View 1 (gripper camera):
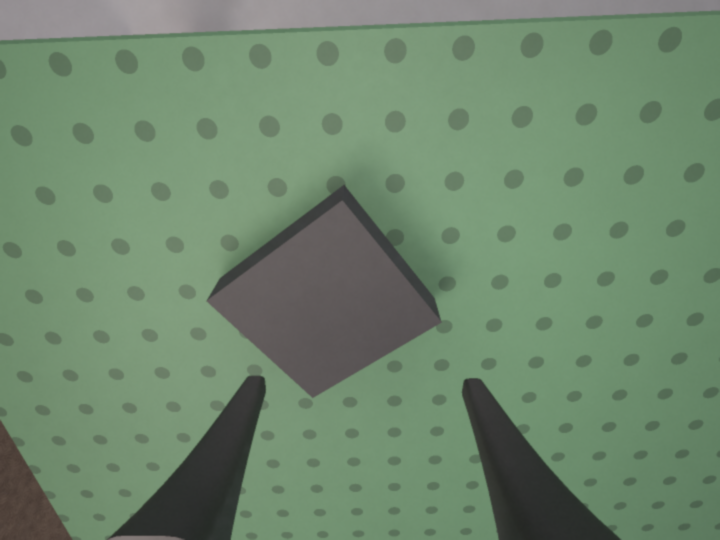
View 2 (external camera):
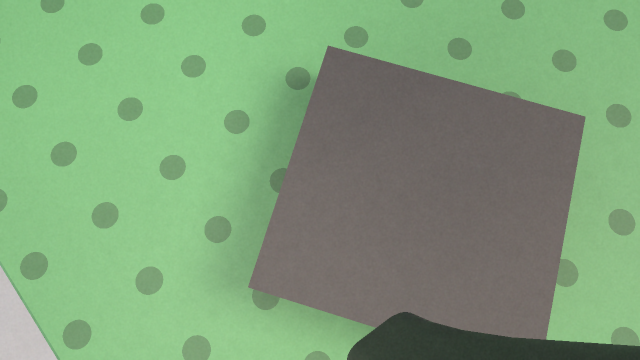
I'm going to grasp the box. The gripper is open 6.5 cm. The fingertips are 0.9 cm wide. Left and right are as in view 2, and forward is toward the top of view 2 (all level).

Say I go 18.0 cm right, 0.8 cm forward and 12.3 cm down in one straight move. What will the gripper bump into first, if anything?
Nothing
